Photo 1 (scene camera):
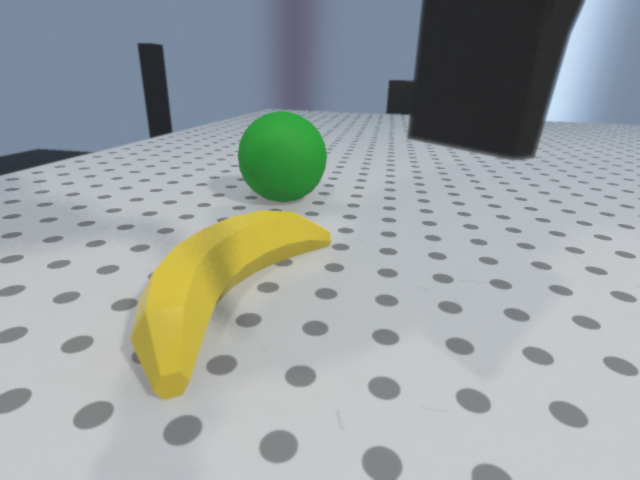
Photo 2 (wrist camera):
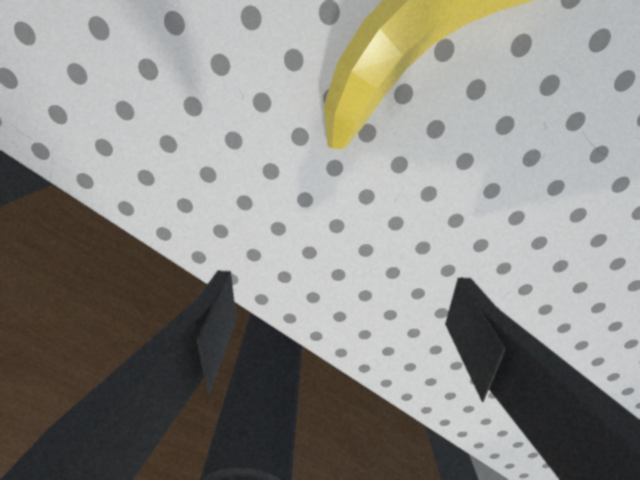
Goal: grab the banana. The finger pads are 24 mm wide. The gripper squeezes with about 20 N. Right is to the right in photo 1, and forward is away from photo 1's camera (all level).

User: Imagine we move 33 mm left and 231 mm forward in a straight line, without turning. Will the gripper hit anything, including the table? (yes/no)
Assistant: no
